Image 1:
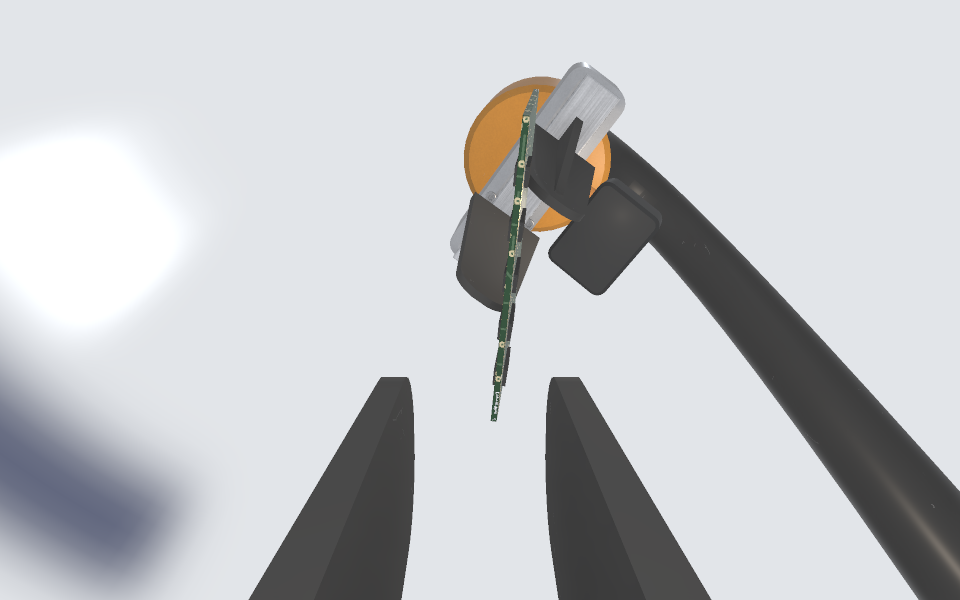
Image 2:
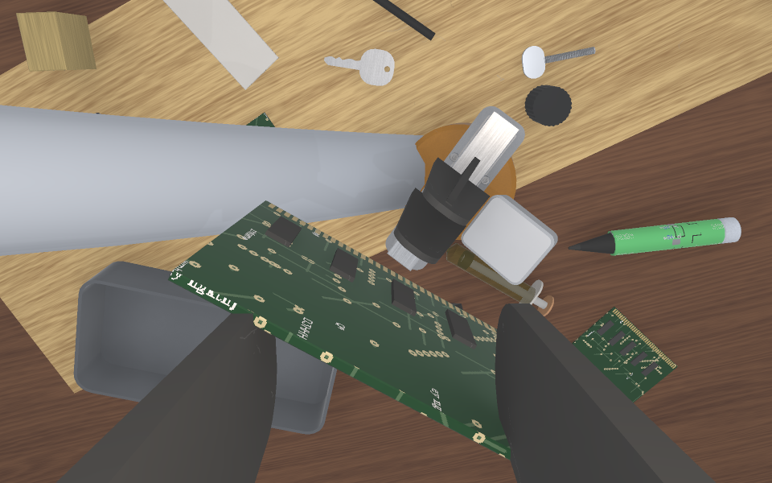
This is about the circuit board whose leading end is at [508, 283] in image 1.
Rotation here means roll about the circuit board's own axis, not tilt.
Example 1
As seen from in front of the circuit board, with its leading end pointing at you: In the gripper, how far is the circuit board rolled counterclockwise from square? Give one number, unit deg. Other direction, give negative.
30
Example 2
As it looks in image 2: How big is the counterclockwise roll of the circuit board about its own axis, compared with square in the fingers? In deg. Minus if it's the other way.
-30
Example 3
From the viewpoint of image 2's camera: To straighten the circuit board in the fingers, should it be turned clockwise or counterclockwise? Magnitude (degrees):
counterclockwise, 30 degrees
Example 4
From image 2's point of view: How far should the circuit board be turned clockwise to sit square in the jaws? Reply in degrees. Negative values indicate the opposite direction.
-30
